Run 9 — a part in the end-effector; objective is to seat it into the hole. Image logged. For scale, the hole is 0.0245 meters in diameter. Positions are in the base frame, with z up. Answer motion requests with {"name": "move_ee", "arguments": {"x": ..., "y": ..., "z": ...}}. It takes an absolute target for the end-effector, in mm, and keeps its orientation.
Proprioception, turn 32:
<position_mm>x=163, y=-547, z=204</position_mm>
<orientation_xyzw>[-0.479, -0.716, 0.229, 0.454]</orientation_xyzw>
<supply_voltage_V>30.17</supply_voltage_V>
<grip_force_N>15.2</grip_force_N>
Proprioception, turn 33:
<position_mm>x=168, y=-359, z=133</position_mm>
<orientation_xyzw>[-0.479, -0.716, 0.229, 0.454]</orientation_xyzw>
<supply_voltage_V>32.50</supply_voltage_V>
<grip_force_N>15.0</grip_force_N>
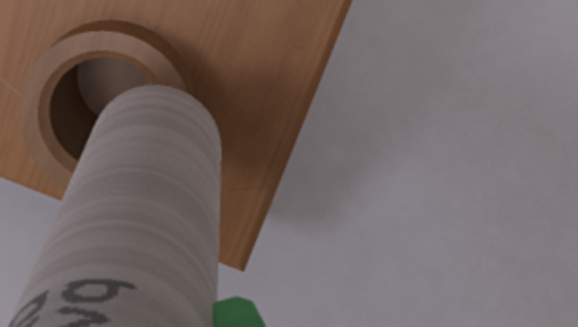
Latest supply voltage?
32.50 V
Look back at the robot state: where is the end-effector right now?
x=168, y=-359, z=133
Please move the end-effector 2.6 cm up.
{"name": "move_ee", "arguments": {"x": 168, "y": -359, "z": 159}}
